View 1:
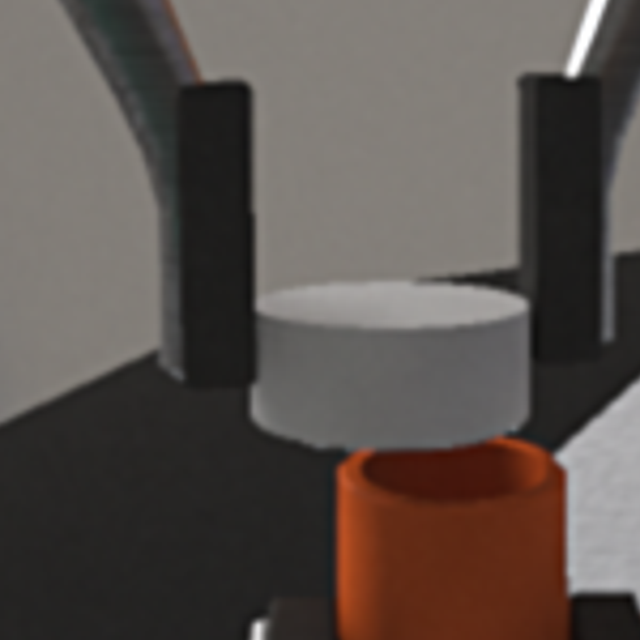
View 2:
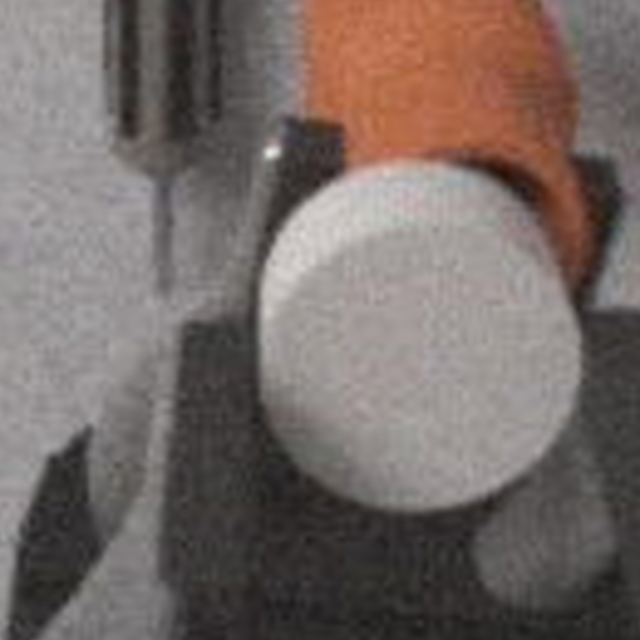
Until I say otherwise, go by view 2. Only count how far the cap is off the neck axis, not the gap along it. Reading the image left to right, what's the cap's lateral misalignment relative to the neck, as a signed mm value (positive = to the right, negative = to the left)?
-7.3 mm
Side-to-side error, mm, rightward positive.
-7.3 mm
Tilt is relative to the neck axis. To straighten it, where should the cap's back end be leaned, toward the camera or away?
It should be leaned away from the camera.
